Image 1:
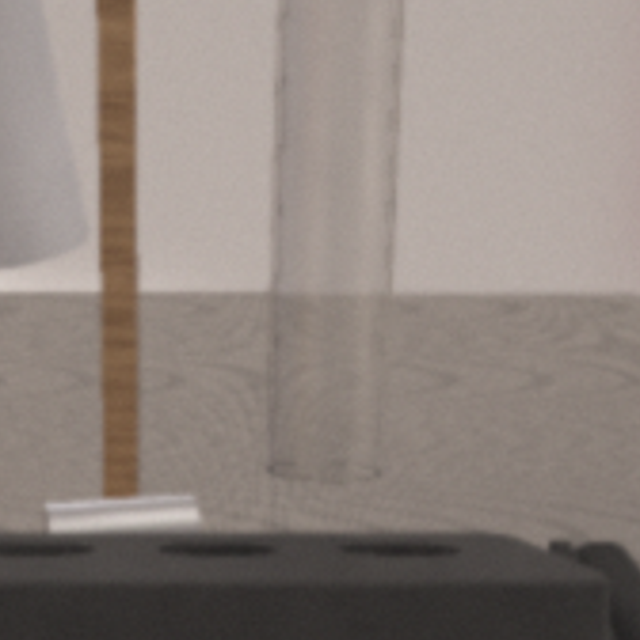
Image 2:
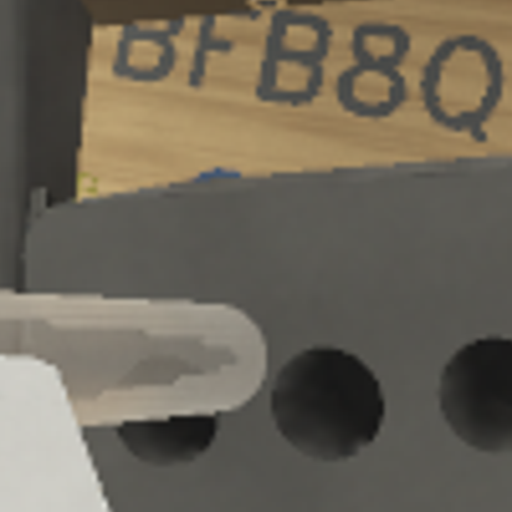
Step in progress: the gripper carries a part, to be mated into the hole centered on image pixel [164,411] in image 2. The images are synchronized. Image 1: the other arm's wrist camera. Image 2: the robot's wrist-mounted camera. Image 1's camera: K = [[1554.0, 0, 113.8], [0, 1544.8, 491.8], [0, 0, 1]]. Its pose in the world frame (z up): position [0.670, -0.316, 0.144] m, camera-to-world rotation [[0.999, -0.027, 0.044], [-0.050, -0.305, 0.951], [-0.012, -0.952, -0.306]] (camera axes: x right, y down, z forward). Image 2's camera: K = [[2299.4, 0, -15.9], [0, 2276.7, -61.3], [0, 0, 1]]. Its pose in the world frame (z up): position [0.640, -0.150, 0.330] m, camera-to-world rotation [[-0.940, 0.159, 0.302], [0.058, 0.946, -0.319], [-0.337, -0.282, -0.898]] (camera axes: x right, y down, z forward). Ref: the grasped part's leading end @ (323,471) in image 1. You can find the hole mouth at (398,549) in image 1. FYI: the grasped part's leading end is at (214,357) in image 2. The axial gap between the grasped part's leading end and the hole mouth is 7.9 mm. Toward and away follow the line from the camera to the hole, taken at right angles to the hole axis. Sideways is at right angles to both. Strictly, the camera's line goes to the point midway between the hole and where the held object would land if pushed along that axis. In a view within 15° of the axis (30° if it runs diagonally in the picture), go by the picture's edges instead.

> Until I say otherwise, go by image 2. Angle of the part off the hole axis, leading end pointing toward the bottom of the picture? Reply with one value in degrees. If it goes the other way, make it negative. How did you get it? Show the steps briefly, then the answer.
Leading end at (214,357)
50 mm back along its center line: (52,361)
If it were straight, that would be at (63,430)
The difference has a component of 66.2 px toward the top of the picture
At about 12.55 px/mm, that's 66.2 / 12.55 = 5.3 mm
Its tail end leans asin(5.3 / 50) = 6° that way, so its leading end points toward the bottom of the picture
Final answer: +6
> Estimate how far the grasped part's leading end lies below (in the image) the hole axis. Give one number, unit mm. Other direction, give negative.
-2.6
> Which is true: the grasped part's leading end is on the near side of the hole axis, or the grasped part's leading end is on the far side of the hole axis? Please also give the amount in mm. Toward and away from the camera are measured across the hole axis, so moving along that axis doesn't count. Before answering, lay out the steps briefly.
Image 2: leading end at (214,357), hole at (164,411)
Image 1: leading end at (323,471), hole at (398,549)
Let g be the gap along the axis, d the offset away from image 2's camera, and s the offset downward in image 2
s ≈ -2.6 mm
In image 2 it looks -7.0 mm out along the axis: 0.3 g + 0.95 d + 0.02 s = -7.0
In image 1 it looks 6.9 mm out along the axis: 0.99 g + 0.06 d + 0.1 s = 6.9
Solving: g = 7.8 mm, d = -9.8 mm
Final answer: Near side, 9.8 mm
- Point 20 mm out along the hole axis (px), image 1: (401,338)
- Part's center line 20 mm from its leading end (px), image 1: (331,248)
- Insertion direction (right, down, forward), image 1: [0.00, 1.00, 0.08]
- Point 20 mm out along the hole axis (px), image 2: (110,440)
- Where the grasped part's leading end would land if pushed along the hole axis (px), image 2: (232,348)
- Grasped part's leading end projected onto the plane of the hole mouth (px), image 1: (323,557)
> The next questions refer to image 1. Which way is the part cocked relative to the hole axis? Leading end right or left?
Left
